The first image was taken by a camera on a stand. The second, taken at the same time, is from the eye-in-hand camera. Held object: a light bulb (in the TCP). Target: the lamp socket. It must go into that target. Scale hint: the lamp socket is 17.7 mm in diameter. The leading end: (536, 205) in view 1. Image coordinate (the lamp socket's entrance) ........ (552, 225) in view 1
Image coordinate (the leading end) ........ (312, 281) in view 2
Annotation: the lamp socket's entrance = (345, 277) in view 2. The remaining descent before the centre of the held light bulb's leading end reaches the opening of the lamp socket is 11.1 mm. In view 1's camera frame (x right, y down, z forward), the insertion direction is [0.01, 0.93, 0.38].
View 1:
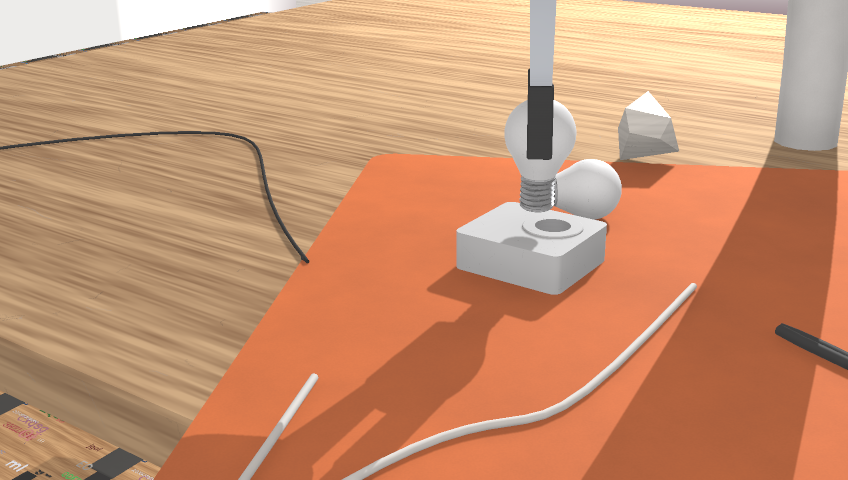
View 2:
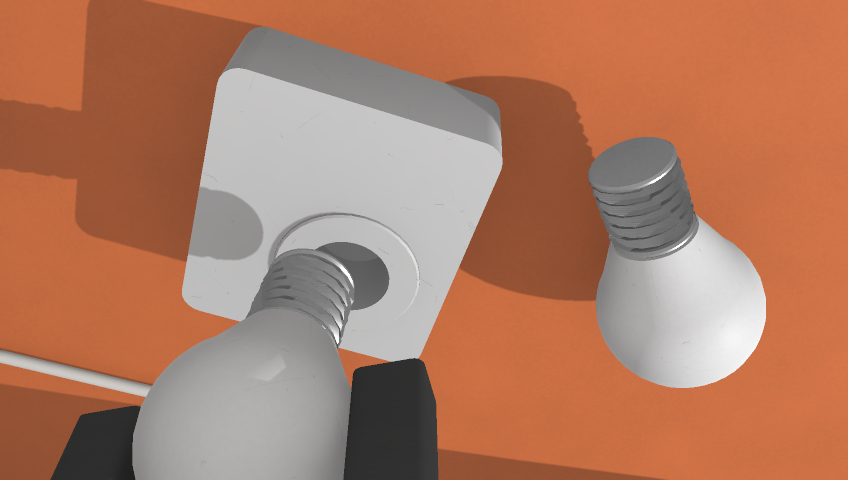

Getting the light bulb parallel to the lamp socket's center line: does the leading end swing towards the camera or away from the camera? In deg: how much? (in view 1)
Towards, 4.7°

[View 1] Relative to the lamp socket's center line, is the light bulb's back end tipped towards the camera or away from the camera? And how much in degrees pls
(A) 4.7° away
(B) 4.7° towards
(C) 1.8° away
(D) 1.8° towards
B

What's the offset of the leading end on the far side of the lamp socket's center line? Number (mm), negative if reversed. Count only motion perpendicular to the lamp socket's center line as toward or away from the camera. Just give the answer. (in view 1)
-2.8

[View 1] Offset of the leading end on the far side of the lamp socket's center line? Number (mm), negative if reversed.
-2.8

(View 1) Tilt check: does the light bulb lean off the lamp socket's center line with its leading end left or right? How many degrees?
Left, 0.9°
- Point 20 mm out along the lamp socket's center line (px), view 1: (554, 186)
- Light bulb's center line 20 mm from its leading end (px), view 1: (538, 167)
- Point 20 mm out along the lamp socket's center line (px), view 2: (330, 345)
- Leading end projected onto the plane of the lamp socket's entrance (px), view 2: (321, 246)
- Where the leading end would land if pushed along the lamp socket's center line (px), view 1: (535, 226)

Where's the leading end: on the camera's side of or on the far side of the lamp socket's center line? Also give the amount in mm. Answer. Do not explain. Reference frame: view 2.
Camera's side, 6.3 mm

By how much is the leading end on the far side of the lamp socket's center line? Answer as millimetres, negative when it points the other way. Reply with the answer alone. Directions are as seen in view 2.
-6.3
